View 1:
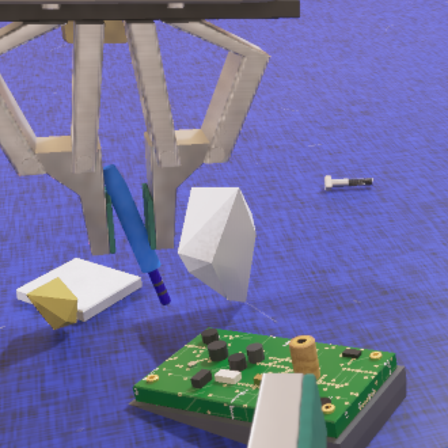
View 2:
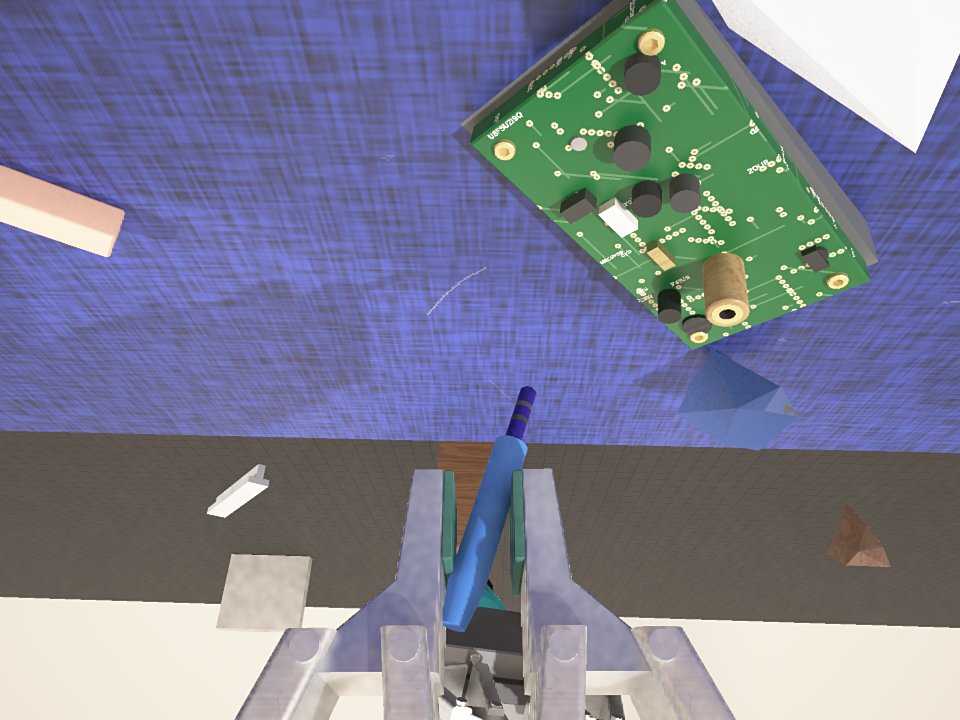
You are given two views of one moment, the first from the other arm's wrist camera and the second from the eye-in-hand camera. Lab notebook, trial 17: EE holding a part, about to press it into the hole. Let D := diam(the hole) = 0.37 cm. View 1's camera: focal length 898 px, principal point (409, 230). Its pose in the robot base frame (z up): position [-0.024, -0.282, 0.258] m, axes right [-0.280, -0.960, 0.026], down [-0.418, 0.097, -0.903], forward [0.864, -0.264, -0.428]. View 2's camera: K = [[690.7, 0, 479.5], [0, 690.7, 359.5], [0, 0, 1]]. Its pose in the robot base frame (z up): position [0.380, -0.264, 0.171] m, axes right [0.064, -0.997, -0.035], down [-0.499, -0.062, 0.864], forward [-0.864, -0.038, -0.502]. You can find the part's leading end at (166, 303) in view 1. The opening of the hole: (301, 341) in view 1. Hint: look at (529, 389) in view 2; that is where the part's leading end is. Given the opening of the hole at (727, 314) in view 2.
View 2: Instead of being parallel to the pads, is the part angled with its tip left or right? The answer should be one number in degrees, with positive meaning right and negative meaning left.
17
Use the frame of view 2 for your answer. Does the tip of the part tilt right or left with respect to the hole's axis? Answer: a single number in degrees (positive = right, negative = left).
9
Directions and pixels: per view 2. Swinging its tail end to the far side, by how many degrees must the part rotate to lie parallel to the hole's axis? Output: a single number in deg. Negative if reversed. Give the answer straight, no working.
2
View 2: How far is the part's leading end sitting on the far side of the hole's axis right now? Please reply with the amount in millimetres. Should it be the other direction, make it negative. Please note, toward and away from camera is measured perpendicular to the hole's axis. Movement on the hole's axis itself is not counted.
-7.1
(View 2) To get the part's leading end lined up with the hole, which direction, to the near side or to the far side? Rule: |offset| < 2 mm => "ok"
Far side
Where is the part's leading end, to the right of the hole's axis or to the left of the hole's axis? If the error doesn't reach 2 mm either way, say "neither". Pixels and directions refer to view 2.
Left
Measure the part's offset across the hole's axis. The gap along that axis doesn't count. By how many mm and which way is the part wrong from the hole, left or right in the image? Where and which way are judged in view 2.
42.3 mm left
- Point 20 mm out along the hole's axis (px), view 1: (292, 291)
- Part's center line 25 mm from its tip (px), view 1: (138, 238)
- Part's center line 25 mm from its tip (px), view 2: (495, 493)
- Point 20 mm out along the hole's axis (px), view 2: (733, 385)
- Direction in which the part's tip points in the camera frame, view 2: [0.29, -0.76, 0.58]
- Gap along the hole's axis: 27.1 mm
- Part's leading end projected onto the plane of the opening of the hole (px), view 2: (540, 294)
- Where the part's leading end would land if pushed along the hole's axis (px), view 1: (182, 372)
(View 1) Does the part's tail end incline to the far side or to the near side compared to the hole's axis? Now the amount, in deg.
0 degrees
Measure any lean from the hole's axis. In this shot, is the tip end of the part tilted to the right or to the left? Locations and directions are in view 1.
It's tilted to the right.
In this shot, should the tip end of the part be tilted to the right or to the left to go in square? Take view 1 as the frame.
It should be tilted to the left.
